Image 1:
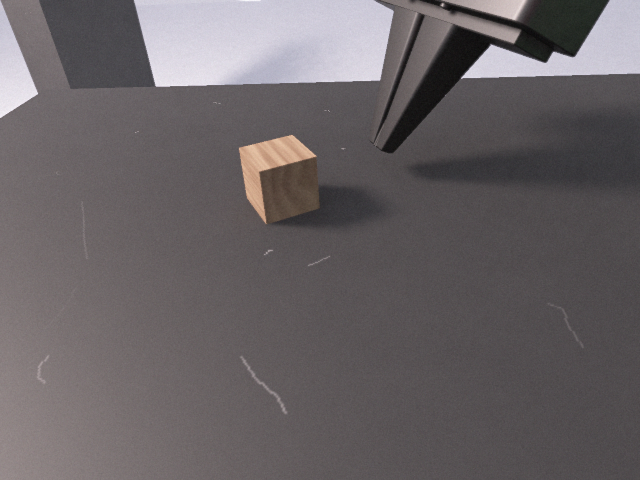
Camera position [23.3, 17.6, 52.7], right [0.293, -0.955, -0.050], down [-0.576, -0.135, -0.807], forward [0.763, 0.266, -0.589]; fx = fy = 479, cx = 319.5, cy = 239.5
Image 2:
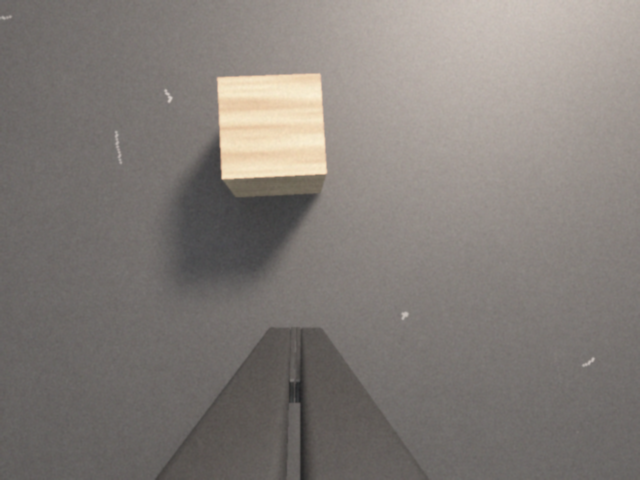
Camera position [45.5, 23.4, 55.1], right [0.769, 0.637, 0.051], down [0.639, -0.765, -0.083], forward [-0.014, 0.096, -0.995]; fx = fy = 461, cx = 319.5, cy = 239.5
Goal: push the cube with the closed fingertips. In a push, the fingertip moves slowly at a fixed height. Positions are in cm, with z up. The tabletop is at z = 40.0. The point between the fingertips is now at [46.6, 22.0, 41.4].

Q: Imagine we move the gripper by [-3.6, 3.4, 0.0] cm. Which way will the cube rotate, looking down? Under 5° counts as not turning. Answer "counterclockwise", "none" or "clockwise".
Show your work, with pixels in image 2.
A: The push goes from [295, 337] to [277, 172].
In image 2, it goes mostly up.
The center of mass is at [274, 140].
The push's line passes through the center of mass.
Pushing up, through the center of mass, slides it with almost no turn.
Answer: none
